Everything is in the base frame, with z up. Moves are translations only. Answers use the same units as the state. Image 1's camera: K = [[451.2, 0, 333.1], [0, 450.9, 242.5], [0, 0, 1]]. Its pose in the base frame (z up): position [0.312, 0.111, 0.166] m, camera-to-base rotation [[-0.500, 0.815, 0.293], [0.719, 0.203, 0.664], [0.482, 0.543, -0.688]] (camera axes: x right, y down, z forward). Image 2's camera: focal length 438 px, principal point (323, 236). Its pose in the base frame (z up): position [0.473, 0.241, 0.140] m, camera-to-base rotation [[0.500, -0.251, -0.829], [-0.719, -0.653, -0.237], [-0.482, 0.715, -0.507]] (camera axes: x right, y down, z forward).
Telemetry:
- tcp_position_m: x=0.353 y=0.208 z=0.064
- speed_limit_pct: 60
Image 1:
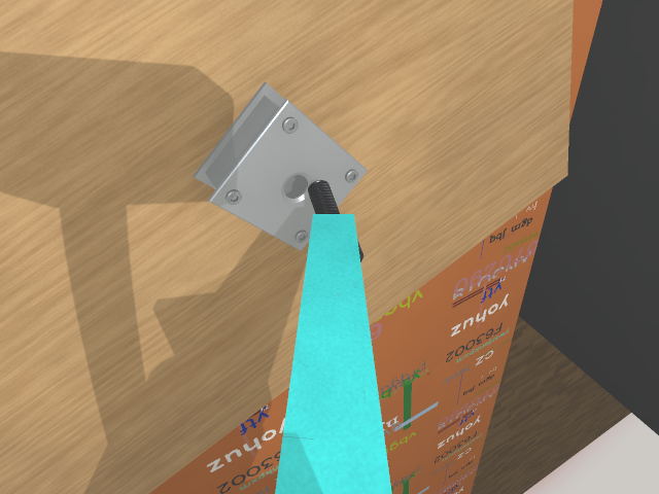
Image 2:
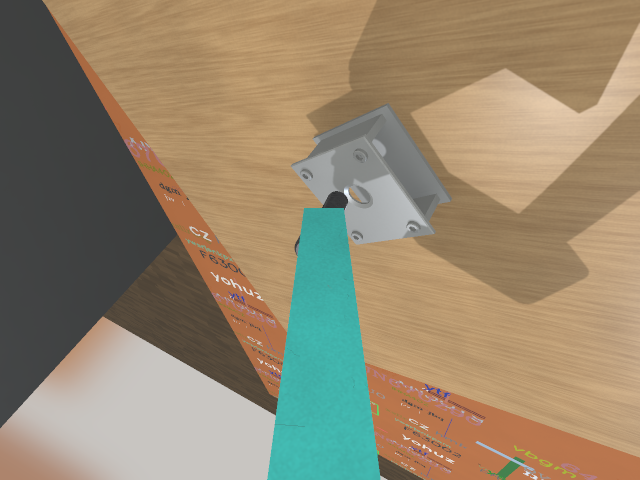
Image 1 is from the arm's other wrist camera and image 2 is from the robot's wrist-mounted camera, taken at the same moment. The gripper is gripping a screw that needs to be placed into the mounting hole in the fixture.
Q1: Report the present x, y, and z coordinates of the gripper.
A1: x=0.353 y=0.208 z=0.064

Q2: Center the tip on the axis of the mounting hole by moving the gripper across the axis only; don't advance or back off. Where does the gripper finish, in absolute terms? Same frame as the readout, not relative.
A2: x=0.357 y=0.203 z=0.064
